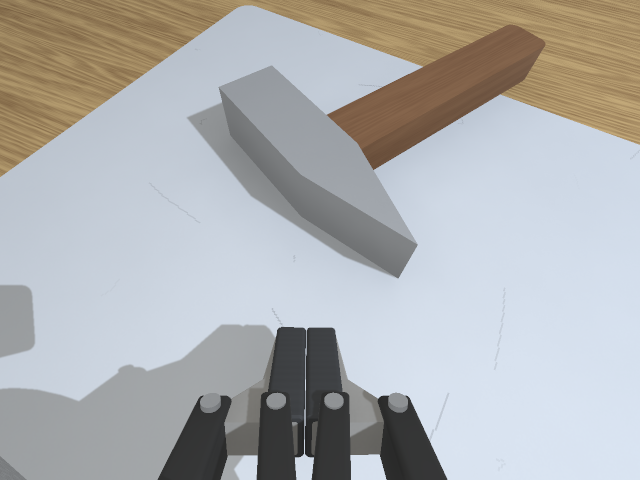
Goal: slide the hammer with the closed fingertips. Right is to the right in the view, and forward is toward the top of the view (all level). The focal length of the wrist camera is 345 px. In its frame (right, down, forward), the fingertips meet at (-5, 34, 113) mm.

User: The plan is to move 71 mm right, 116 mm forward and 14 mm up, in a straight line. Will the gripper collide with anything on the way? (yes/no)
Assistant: yes
